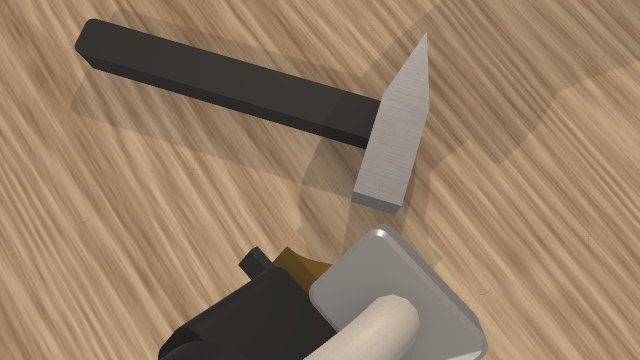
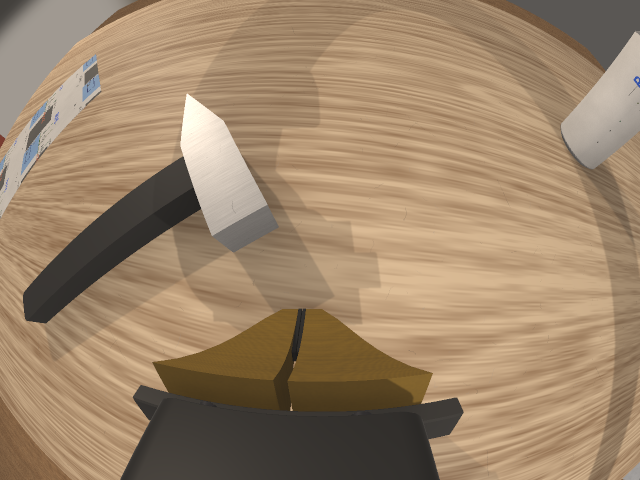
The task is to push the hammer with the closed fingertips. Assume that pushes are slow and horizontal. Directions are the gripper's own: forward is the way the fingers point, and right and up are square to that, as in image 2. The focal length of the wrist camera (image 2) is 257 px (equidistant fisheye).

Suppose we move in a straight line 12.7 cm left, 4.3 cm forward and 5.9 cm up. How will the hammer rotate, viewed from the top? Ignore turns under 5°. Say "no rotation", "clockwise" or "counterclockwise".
clockwise
